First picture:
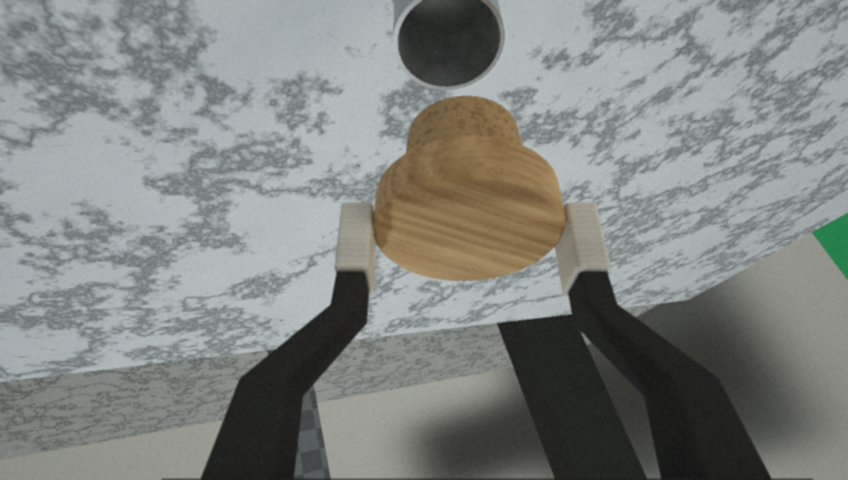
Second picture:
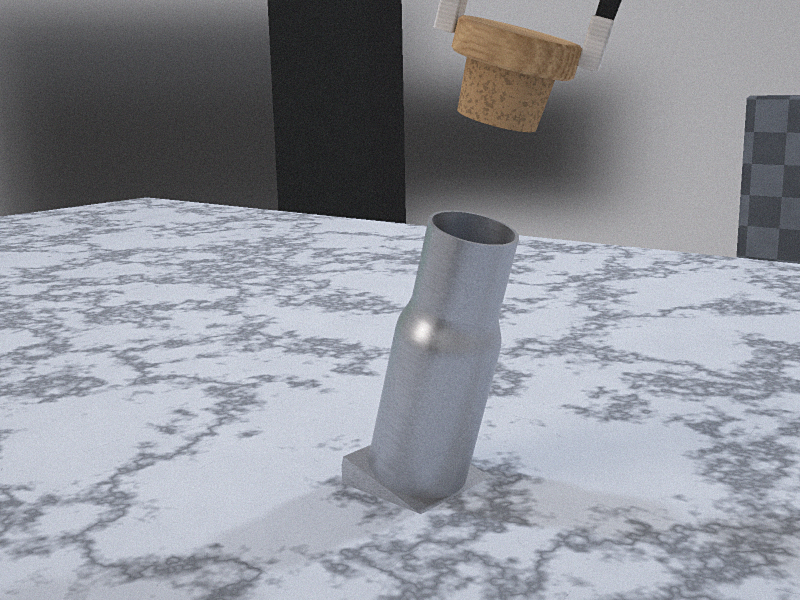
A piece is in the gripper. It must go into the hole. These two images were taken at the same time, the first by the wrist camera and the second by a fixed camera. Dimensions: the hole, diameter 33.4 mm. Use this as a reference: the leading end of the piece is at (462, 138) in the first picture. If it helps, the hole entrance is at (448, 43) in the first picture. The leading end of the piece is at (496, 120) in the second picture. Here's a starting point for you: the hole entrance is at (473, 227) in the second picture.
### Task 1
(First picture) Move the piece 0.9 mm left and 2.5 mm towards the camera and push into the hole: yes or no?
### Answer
No. Tilt the piece's back end 2° right and 3° towards the camera, pivoting on its leading end. Then make that move, and push it straight in.
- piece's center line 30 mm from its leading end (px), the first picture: (467, 227)
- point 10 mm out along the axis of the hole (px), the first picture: (450, 61)
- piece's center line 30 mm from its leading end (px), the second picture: (518, 39)
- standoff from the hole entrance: 42.5 mm
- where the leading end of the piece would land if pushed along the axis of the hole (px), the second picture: (471, 225)
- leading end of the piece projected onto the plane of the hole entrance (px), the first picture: (452, 50)
